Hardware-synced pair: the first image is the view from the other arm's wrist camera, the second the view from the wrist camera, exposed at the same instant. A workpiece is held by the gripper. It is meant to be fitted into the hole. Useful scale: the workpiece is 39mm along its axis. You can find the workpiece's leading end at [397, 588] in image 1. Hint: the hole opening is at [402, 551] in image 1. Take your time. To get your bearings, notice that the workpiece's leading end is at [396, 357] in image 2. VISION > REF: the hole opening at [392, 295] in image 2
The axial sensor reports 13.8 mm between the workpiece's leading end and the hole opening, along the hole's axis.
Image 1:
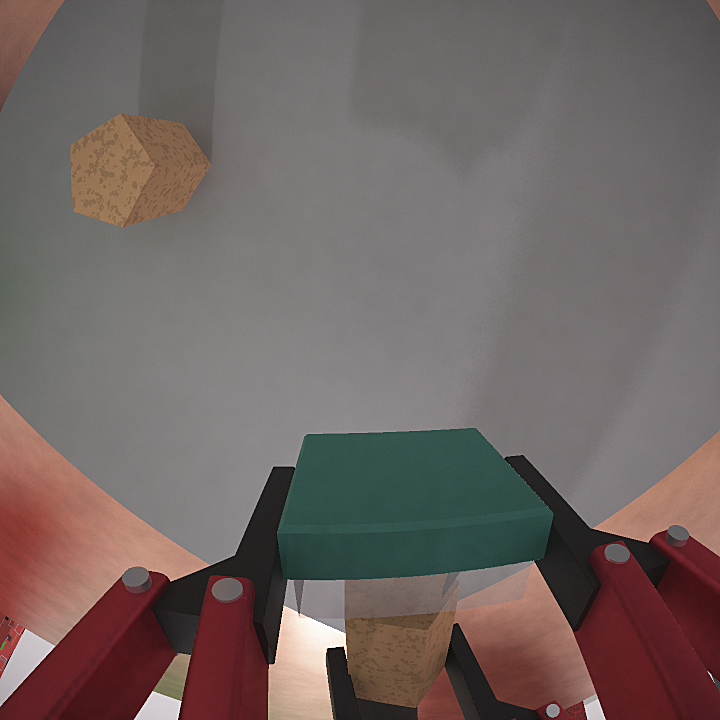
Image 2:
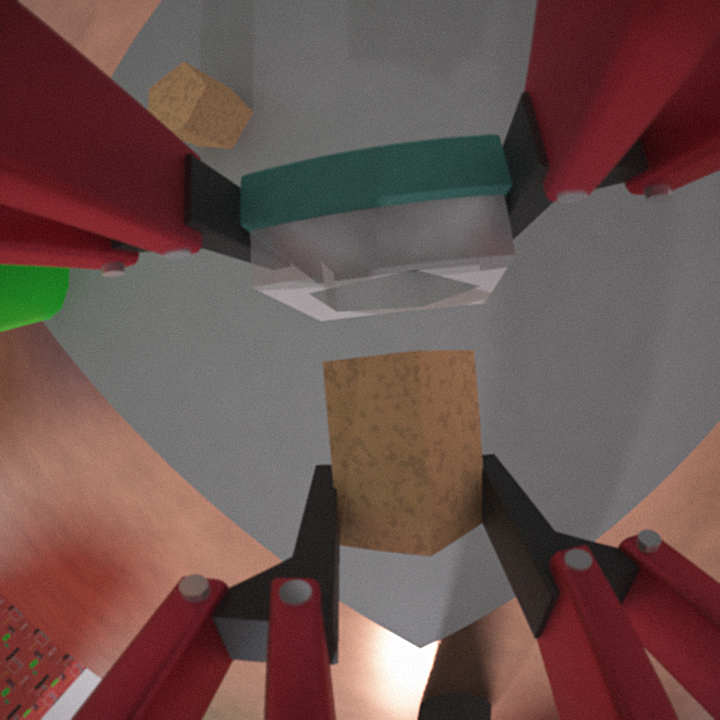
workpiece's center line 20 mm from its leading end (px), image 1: [394, 634]
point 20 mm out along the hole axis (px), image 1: [399, 606]
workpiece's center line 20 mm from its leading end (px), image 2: [403, 447]
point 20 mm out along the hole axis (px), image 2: [401, 385]
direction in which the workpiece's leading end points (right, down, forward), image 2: [-0.08, -0.99, 0.06]
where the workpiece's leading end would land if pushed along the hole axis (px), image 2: [390, 296]
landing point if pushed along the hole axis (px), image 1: [398, 548]

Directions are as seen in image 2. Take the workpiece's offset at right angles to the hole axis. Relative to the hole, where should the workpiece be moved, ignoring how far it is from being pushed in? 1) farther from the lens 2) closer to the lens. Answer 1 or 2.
2

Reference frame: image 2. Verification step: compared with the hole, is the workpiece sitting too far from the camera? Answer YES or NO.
YES

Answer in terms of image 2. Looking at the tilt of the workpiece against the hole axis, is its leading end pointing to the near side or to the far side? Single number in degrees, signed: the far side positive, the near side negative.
0

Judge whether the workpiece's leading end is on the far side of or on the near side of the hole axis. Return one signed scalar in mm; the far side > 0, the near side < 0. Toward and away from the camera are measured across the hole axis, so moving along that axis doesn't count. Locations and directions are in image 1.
+1.2

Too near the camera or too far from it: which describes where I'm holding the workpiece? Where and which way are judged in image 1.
Too far from it.

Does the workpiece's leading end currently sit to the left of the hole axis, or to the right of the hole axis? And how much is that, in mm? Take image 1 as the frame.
0.9 mm left

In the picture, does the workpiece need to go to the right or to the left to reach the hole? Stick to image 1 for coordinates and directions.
It needs to go to the right.
